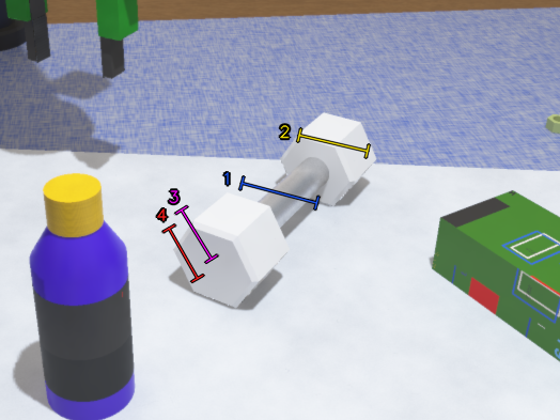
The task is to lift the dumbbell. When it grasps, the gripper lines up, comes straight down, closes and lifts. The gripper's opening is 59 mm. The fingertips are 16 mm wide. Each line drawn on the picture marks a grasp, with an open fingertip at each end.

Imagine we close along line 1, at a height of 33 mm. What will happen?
It slips out of the fingers as they lift.
